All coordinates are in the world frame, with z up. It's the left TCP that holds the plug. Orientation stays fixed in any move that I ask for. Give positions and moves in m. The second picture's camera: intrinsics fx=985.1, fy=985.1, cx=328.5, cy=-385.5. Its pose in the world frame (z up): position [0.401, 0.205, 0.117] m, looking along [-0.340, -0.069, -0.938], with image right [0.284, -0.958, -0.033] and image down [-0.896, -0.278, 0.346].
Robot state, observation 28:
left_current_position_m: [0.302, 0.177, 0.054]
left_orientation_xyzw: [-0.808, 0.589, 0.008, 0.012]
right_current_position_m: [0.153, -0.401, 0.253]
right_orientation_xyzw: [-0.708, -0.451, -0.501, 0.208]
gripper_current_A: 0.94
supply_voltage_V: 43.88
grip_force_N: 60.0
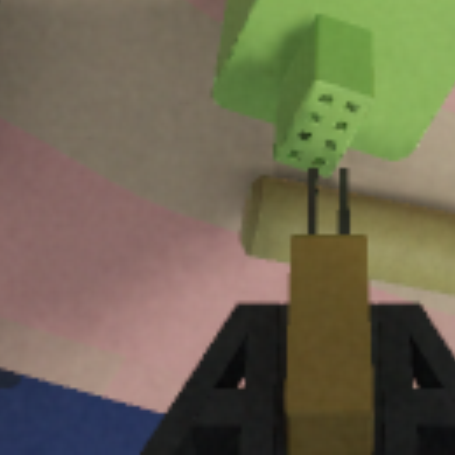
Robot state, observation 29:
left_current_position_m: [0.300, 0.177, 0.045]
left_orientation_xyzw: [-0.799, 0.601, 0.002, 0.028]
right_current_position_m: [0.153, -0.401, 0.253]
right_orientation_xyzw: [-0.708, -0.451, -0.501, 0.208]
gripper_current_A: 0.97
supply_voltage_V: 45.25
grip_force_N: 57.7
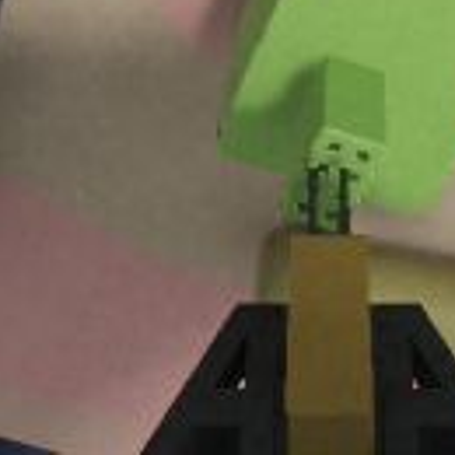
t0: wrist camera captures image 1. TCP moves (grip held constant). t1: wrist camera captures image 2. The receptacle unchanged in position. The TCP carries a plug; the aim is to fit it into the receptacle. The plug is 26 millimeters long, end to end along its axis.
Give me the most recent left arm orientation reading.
[-0.799, 0.601, 0.002, 0.028]

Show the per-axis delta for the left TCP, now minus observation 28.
[-0.002, 0.000, -0.009]

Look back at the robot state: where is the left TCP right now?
[0.300, 0.177, 0.045]
